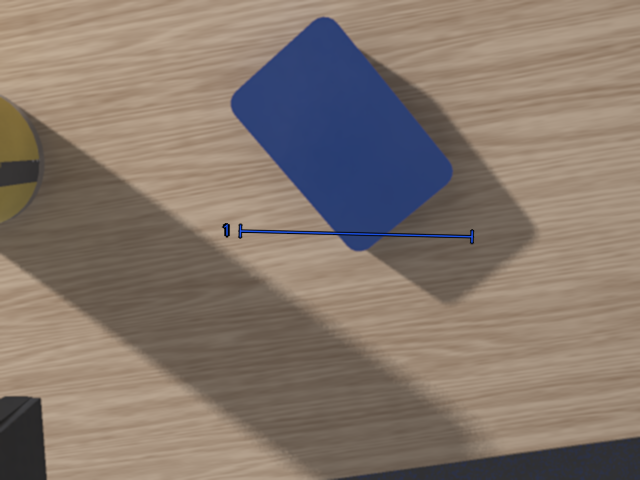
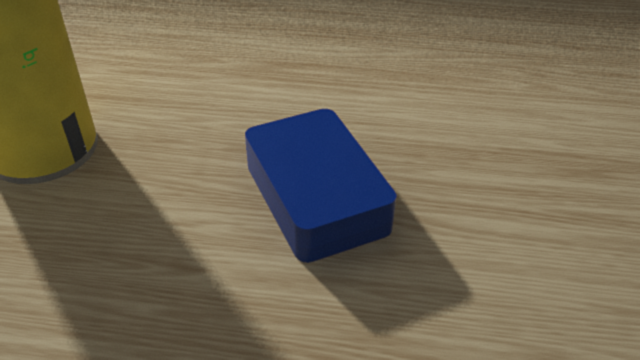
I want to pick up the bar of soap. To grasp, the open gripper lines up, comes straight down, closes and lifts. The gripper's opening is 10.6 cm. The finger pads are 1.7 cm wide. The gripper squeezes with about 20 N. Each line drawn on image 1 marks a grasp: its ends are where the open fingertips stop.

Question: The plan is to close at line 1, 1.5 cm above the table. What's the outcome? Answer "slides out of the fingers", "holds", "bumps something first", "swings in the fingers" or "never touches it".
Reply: slides out of the fingers
